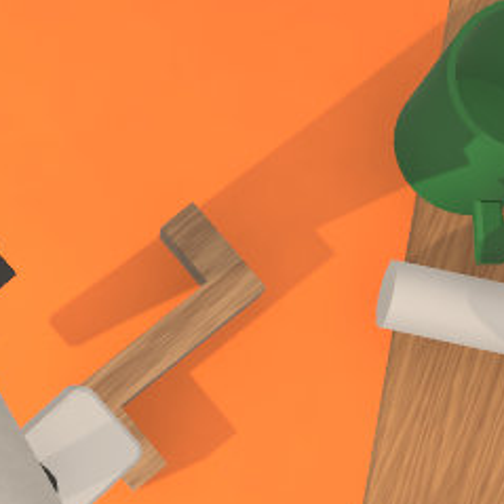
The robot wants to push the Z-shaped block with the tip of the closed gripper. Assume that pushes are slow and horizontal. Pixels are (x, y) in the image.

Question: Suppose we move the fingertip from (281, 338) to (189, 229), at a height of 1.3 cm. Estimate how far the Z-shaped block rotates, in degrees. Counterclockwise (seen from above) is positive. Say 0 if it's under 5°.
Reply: 37
